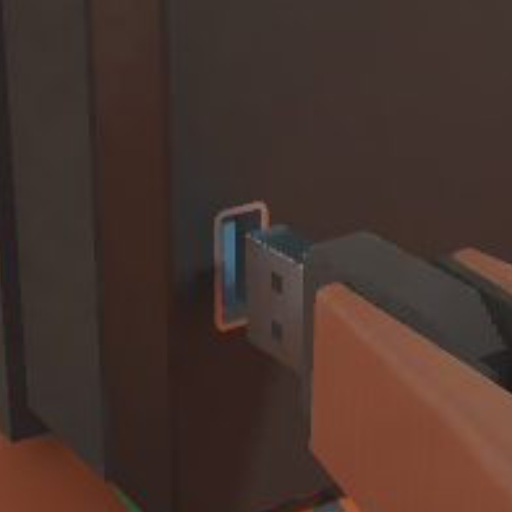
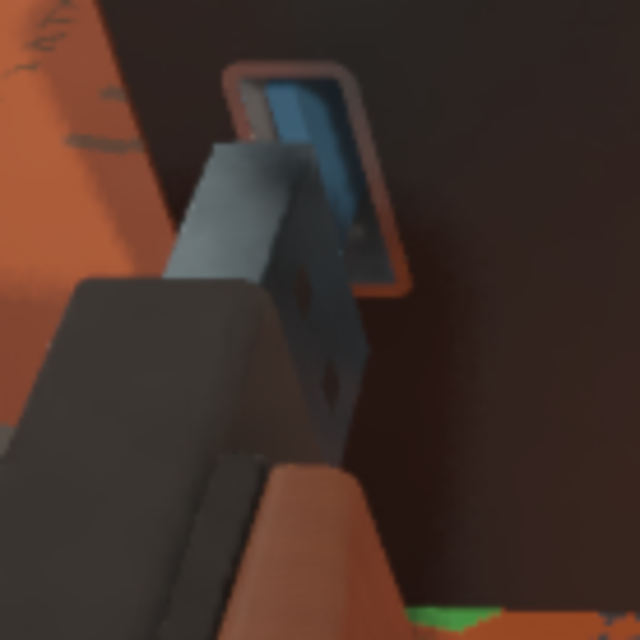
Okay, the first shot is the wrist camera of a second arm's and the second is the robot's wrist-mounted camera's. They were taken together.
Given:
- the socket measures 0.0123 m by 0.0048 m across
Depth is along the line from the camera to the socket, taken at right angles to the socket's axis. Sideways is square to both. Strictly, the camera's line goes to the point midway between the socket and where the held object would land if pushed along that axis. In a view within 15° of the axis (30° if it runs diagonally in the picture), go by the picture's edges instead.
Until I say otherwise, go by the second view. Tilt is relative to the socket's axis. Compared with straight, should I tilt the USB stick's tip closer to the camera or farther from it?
Closer to the camera.

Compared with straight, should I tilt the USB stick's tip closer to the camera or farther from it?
Closer to the camera.

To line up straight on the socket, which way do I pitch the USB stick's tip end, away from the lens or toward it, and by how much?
Toward the lens, 3°
